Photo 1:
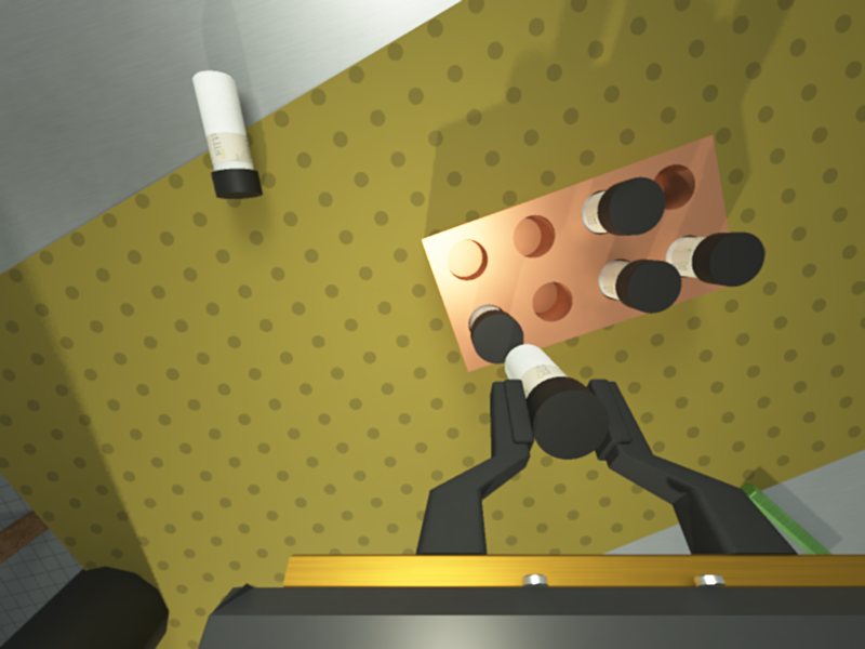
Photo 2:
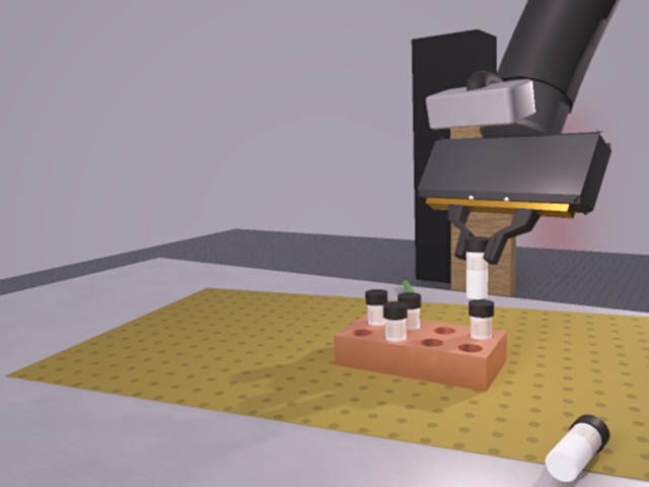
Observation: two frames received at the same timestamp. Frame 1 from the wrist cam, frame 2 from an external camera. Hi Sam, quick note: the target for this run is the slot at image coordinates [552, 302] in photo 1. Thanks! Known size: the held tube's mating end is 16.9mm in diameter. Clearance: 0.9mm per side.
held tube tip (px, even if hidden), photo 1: [525, 364]
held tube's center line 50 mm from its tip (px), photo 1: [570, 425]
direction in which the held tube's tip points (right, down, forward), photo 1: [0.01, -0.22, 0.97]
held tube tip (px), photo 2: [476, 297]
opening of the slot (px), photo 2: [444, 330]
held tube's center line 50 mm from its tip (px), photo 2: [477, 238]
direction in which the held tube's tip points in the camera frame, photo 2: [0.05, 0.98, 0.17]
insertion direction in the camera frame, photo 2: [0.05, 0.98, 0.17]
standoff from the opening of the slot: 28.0 mm
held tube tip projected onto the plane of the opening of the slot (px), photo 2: [476, 329]
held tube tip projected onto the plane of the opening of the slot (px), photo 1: [511, 344]

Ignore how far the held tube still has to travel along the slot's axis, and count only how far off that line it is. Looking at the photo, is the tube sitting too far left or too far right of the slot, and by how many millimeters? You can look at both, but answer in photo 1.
Too far left, 18.1 mm

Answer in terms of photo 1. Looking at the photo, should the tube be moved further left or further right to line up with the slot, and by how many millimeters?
Further right, 18.1 mm

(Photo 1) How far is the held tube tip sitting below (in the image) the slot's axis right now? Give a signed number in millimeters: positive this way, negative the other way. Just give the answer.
20.5

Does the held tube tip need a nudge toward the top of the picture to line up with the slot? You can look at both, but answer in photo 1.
yes
